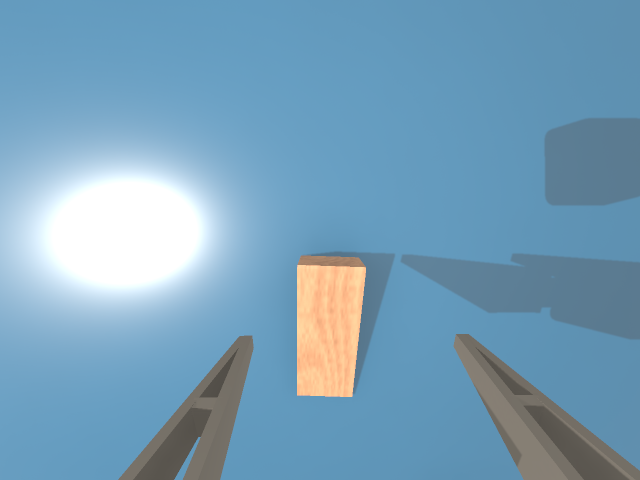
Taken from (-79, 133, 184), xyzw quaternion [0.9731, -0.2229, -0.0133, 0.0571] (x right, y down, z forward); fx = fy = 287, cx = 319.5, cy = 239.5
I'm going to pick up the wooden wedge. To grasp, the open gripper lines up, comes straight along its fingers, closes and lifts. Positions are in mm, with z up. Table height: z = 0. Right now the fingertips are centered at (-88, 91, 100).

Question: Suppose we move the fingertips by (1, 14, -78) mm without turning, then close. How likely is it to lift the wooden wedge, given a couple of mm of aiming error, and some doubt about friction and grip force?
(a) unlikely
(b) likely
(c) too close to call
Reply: c
